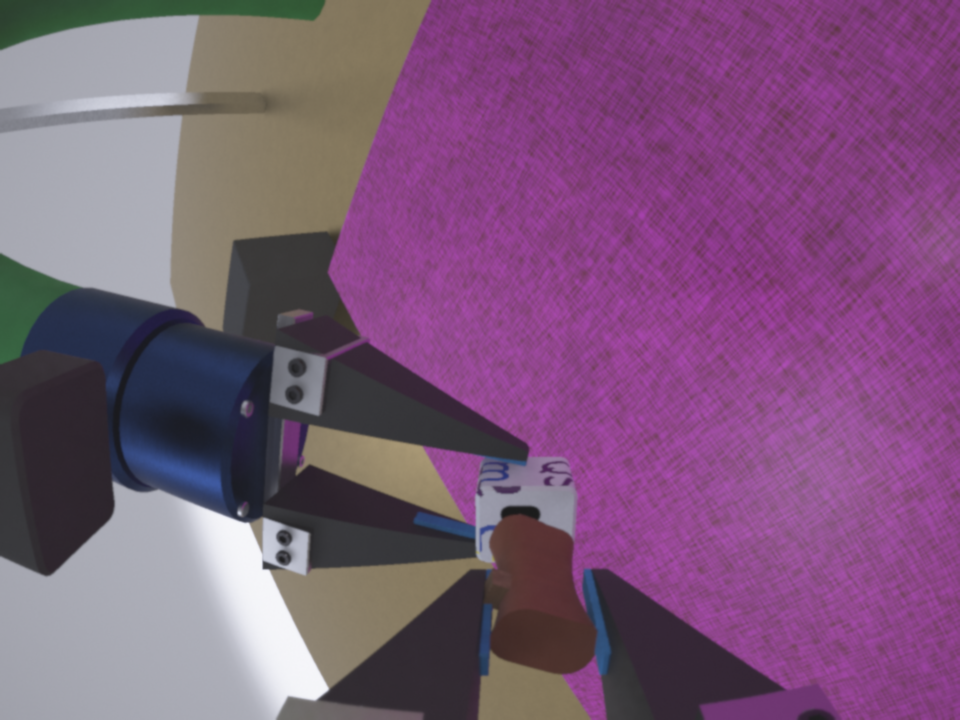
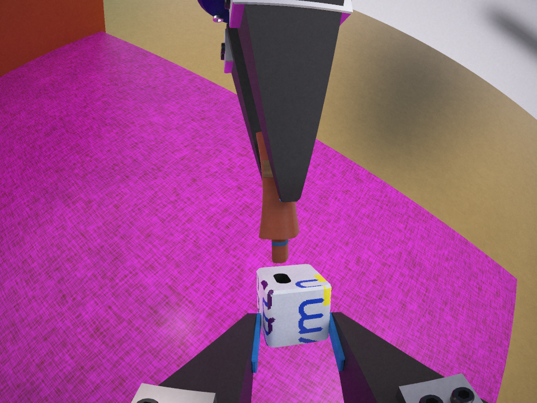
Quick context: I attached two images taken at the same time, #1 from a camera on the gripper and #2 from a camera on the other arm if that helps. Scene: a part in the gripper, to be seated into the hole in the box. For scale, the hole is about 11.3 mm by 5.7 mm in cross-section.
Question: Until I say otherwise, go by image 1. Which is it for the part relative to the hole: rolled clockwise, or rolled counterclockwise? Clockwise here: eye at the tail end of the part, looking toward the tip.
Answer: Clockwise
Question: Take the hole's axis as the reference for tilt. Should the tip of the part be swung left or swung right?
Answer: It should be swung right.
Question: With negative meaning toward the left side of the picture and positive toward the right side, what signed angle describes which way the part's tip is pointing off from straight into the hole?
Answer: -2°
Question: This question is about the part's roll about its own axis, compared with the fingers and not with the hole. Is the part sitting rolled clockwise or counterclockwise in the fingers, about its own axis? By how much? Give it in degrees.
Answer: 23° clockwise
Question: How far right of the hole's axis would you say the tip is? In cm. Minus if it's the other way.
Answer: 0.22
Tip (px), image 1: (528, 526)
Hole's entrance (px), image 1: (520, 514)
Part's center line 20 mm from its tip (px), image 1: (534, 566)
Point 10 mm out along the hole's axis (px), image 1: (520, 532)
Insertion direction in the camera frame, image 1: [0.06, -0.19, 0.98]
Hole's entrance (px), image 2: (282, 278)
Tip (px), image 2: (280, 259)
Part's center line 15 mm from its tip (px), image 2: (279, 221)
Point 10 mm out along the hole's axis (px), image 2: (281, 253)
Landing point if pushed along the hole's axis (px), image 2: (280, 276)
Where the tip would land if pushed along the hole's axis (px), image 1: (528, 514)
